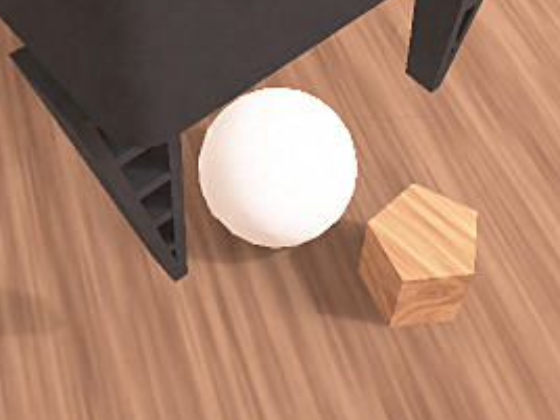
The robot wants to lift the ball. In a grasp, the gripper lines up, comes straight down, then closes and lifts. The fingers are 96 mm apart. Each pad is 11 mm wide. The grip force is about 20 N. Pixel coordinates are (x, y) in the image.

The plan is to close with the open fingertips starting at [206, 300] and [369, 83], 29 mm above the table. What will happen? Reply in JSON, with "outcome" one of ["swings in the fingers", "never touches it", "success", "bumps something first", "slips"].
{"outcome": "success"}
